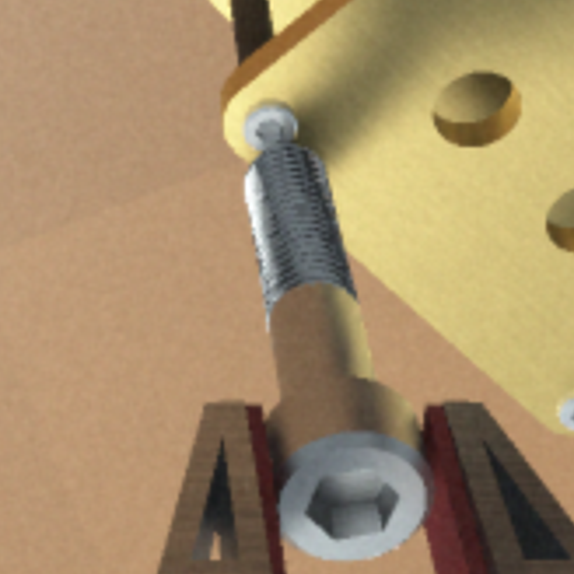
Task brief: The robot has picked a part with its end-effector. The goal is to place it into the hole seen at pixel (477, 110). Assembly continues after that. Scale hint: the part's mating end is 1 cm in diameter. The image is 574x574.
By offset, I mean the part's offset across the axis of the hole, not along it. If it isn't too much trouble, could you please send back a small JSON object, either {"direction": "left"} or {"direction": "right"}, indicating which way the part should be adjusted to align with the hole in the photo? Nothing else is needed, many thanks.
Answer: {"direction": "right"}
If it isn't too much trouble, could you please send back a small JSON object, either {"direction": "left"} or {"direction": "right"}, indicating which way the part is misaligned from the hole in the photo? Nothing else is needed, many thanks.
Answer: {"direction": "left"}
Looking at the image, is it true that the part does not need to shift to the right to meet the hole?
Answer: No
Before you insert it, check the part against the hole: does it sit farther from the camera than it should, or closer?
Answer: Farther
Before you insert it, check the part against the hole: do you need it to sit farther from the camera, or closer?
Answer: Closer
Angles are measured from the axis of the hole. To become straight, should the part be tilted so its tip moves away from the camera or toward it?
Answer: It should be tilted so its tip moves toward the camera.
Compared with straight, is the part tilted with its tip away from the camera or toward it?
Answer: It's tilted with its tip away from the camera.
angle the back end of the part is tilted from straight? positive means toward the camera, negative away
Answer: +4°
